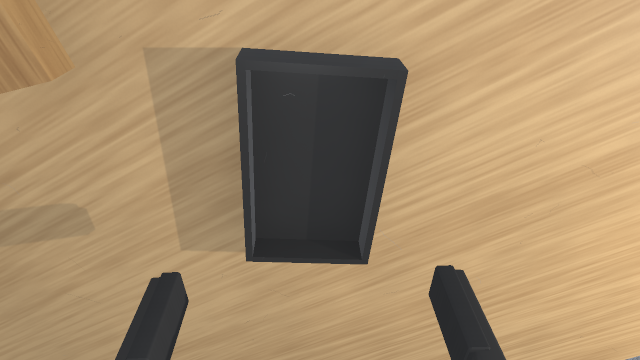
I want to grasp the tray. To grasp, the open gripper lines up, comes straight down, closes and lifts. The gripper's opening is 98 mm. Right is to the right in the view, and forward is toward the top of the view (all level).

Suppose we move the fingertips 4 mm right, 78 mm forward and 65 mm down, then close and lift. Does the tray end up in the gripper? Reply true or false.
false

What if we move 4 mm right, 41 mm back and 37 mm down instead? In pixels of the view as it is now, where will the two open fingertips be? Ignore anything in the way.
(226, 282) and (405, 277)

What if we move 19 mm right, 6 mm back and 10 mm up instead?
(232, 316) and (485, 309)
